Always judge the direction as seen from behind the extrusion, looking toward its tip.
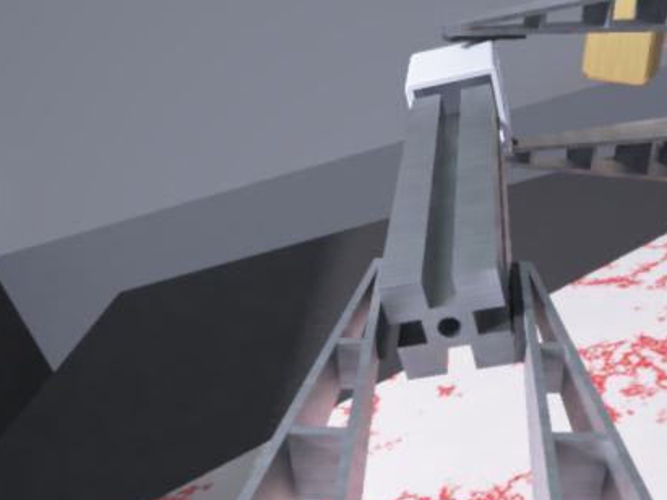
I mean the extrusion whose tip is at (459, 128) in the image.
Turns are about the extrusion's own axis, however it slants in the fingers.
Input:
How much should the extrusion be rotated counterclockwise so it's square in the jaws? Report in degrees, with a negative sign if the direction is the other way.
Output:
-14

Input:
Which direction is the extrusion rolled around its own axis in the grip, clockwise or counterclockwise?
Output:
Counterclockwise

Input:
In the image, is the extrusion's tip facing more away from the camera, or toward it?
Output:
Away
